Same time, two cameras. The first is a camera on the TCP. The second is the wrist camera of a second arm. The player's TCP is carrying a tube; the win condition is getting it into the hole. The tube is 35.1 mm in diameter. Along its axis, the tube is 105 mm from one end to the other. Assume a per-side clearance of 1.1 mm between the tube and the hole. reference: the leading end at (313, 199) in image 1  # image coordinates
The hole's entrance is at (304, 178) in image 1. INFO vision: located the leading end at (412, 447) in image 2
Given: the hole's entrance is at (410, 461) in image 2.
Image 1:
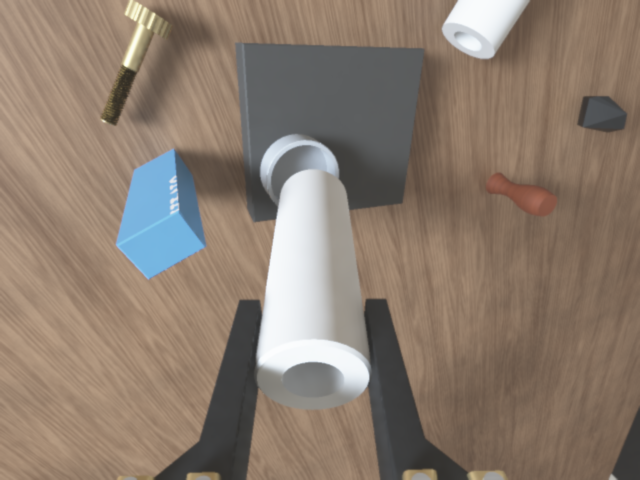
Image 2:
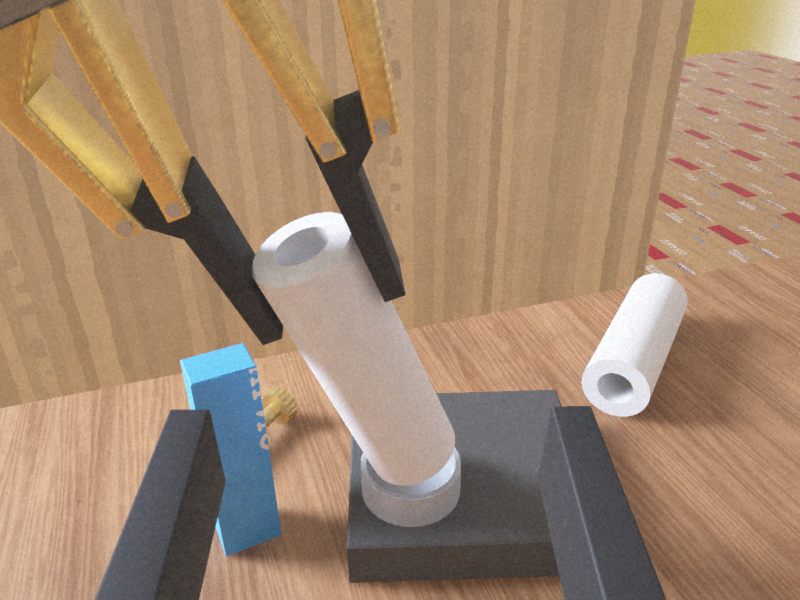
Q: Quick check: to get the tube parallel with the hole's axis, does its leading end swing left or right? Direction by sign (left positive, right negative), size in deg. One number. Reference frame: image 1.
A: 19
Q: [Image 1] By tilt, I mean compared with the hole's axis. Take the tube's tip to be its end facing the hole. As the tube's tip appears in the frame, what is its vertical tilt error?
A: Tip tilted up
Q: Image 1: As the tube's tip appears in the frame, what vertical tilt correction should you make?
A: Tip tilted down
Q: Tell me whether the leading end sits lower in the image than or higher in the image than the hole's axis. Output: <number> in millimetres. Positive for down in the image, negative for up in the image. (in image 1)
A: 6.9
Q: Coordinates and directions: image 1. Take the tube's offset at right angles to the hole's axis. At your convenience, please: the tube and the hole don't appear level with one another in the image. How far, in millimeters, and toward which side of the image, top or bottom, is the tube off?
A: Toward the bottom, 6.9 mm
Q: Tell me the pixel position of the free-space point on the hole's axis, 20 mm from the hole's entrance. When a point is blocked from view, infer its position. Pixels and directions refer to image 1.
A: (316, 191)
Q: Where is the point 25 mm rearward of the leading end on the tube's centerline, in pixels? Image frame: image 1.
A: (313, 226)
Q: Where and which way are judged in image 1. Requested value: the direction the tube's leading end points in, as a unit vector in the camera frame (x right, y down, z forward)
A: [-0.01, -0.60, 0.80]
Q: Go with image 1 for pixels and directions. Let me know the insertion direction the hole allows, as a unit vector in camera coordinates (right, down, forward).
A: [-0.35, -0.45, 0.82]
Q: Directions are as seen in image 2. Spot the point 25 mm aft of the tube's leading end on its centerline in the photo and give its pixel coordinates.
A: (391, 408)
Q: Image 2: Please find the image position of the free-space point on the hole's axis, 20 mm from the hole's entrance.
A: (410, 424)
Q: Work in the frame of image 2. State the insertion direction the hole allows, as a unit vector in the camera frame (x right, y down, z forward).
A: [0.02, 0.86, 0.51]
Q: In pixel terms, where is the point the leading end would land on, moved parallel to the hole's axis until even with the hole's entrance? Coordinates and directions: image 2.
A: (412, 473)
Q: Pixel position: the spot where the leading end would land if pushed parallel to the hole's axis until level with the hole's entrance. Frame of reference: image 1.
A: (305, 190)
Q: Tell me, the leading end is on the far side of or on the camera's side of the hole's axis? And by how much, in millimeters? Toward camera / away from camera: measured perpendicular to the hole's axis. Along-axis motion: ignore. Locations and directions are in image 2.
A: 6.9 mm to the camera's side
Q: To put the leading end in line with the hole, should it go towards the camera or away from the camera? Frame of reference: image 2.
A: away
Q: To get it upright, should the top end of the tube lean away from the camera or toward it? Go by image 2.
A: away
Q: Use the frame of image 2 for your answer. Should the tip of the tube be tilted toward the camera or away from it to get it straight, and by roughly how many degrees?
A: Toward the camera, 10°
